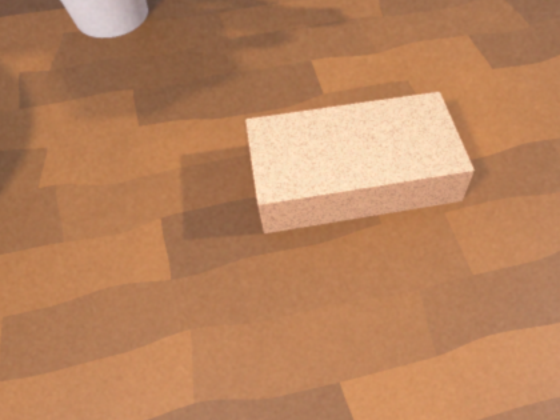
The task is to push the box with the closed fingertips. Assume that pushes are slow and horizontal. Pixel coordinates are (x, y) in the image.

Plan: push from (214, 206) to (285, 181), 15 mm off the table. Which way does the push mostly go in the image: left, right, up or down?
right

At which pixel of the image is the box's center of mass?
(354, 160)

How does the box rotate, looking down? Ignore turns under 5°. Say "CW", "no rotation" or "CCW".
no rotation
